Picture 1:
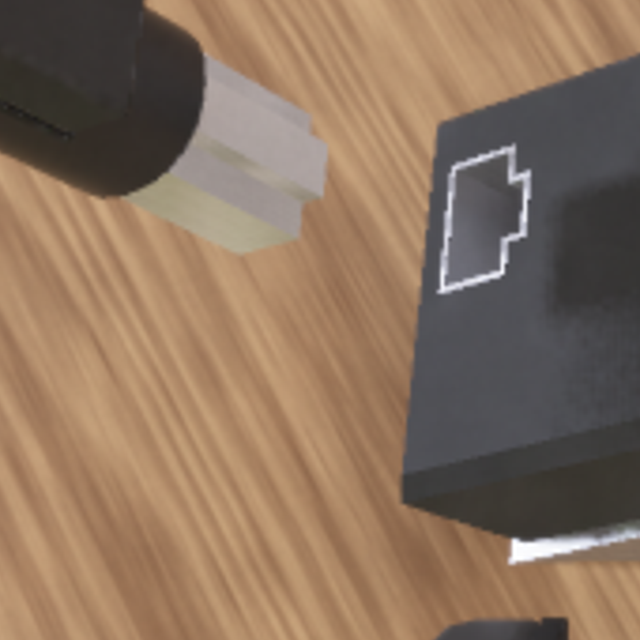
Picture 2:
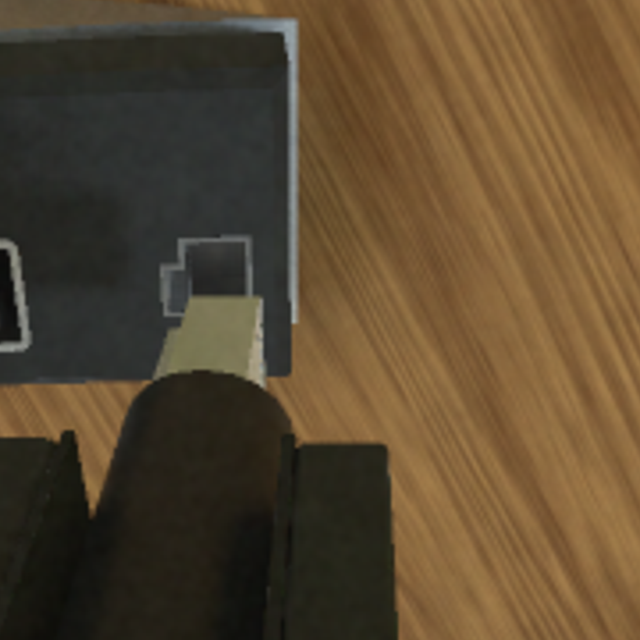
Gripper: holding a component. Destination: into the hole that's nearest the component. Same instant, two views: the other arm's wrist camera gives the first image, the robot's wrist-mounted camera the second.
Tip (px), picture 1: (277, 185)
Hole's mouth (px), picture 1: (477, 219)
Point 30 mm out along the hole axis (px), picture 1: (215, 93)
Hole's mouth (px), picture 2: (216, 289)
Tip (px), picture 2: (229, 350)
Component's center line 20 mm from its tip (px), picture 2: (202, 479)
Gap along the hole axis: 22 mm
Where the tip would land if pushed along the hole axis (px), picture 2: (228, 252)
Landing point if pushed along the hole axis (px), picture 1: (461, 268)
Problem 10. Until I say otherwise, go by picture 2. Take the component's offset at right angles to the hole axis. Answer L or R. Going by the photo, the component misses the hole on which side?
R
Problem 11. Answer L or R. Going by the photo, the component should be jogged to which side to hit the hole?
L
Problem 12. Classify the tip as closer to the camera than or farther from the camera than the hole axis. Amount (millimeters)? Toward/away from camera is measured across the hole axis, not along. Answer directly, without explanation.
5 mm closer
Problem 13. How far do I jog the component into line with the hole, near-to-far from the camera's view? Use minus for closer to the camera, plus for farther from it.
+5 mm
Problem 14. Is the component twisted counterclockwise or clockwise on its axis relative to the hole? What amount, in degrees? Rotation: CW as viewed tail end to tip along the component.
1.2° counterclockwise
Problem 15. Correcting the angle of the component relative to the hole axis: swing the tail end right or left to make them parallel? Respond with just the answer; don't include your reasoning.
Right
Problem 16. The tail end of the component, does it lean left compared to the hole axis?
Yes
